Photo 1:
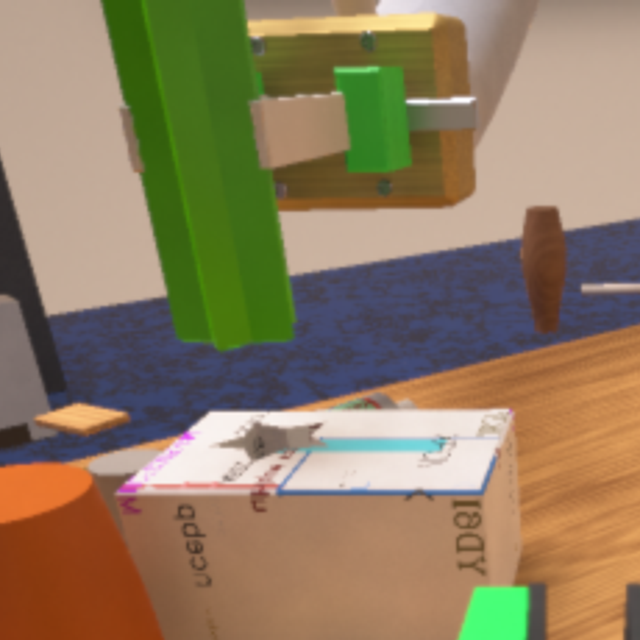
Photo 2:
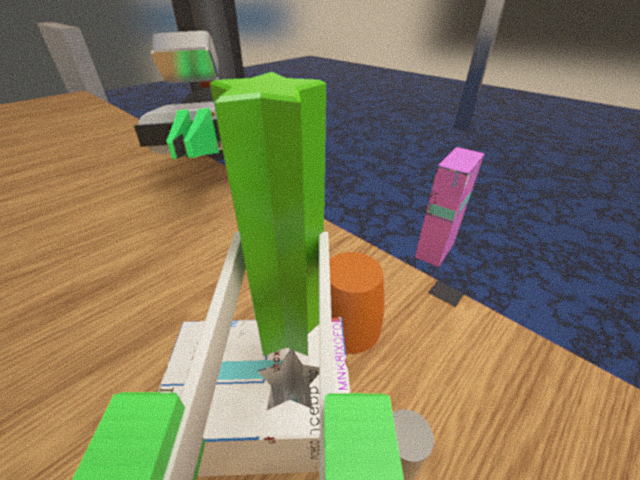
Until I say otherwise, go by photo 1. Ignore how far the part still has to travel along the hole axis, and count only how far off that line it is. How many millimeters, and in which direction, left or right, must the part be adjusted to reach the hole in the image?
2.9 mm, right
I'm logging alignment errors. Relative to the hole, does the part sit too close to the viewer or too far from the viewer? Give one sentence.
It sits too close to the viewer.
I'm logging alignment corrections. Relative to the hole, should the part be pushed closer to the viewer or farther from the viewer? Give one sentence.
It should be pushed farther from the viewer.
